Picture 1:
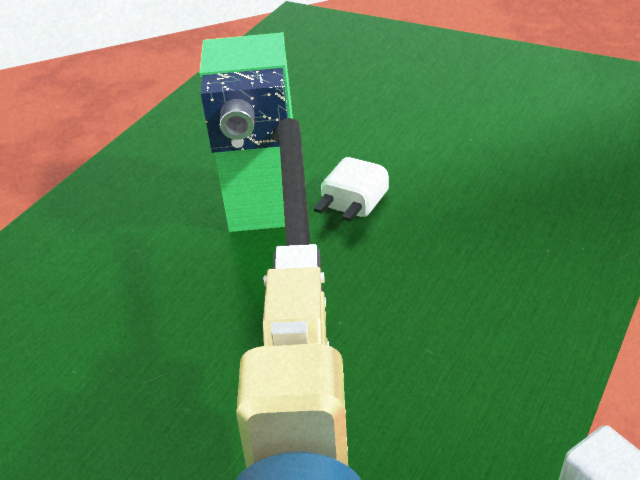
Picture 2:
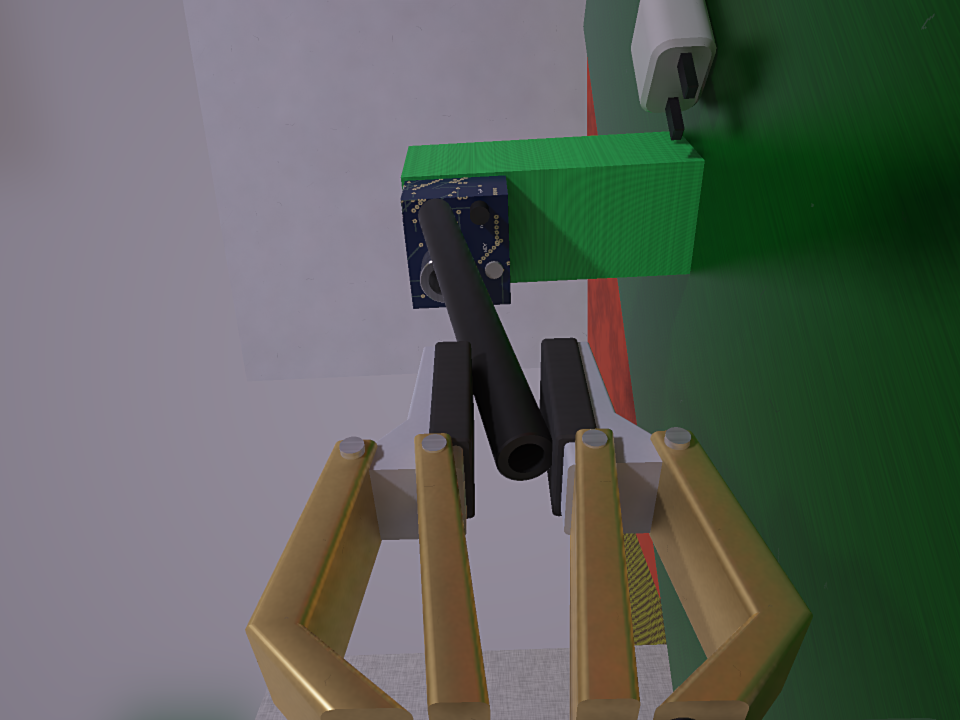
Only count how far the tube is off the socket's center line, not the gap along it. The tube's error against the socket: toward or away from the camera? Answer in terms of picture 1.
Toward

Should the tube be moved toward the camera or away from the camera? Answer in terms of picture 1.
away from the camera

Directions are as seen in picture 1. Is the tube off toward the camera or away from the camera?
toward the camera

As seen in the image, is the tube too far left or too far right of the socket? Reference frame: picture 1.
Too far right

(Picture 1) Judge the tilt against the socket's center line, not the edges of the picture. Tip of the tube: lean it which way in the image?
Right

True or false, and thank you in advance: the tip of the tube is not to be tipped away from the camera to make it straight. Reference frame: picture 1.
False

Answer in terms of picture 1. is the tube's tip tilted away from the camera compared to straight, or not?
no
